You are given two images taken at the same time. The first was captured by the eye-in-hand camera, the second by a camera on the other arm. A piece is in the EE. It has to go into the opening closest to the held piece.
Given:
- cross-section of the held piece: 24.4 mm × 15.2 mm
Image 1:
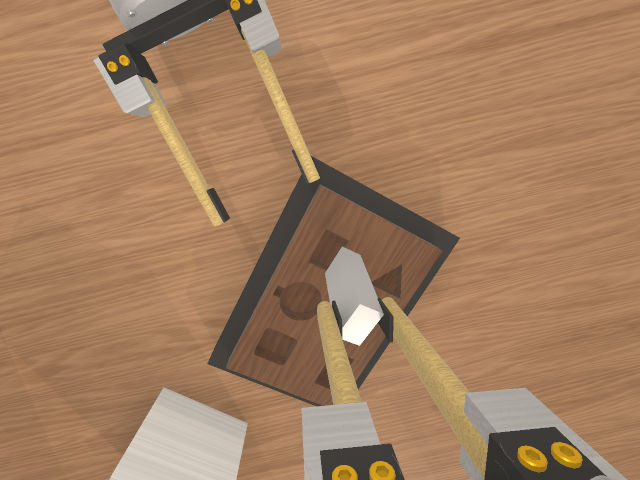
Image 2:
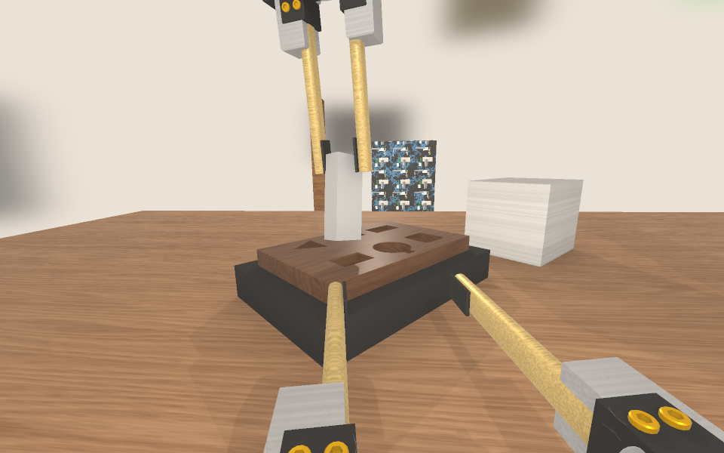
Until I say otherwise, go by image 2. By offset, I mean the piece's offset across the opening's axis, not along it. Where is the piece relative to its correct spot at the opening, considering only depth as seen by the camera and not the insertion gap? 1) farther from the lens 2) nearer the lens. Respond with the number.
1

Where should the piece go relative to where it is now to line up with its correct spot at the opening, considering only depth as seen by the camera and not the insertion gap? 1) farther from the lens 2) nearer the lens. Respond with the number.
2

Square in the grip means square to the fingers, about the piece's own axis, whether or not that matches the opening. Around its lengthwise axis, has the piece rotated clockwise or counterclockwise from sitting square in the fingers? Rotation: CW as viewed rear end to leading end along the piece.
clockwise

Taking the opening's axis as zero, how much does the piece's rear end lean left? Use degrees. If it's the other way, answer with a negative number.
-2.5

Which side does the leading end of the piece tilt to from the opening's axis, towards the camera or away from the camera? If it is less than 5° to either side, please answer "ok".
towards

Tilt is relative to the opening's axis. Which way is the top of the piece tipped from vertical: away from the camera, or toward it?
away
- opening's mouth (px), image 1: (328, 252)
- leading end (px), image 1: (342, 264)
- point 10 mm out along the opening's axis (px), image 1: (329, 256)
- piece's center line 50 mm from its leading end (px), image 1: (355, 308)
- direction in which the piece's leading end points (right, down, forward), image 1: [-0.07, -0.46, 0.88]
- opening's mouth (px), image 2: (351, 259)
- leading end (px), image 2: (342, 239)
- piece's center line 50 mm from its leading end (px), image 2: (343, 174)
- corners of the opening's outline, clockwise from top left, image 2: (329, 260), (357, 252), (373, 257), (345, 266)
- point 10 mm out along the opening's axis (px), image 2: (351, 246)
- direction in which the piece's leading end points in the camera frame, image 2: [-0.02, 1.00, 0.04]
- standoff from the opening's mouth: 13 mm
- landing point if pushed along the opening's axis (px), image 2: (343, 256)
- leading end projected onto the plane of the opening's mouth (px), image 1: (340, 258)
